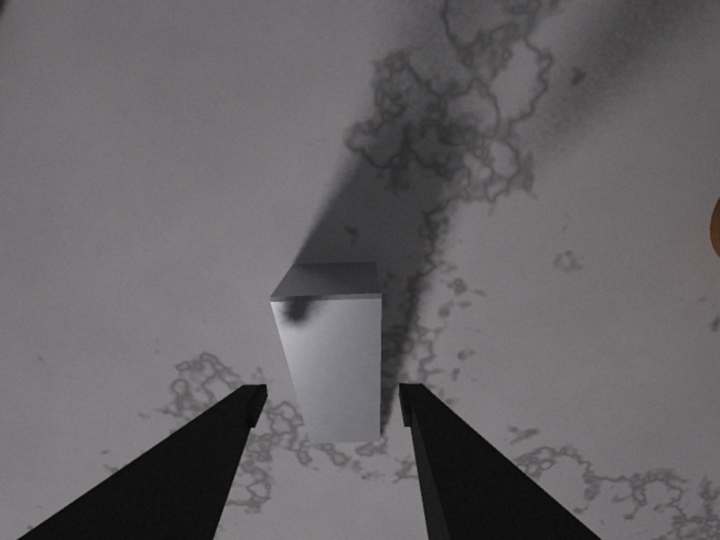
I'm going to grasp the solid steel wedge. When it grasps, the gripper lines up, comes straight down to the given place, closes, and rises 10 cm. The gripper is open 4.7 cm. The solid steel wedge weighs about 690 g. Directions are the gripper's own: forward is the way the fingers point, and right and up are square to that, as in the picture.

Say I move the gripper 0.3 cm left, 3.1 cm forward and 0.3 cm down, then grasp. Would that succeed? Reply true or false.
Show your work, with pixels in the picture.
Open fingertips: [280, 349] and [384, 348]
Their height above the table: 1.6 cm
Way in: clear.
The fingers overlap it by 1.2 cm from their tips.
Width at the pads: 3.9 cm
Once gripped, the pads press on it head-on.
Weight: about 690 g
Center of mass: [336, 347], 0.2 cm horizontally from the middle of where it's gripped
The pads can hold that.
Answer: true

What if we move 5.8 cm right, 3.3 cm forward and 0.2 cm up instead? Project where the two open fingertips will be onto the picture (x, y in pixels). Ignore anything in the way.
[414, 336] and [517, 335]

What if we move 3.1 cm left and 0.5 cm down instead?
[182, 400] and [312, 399]
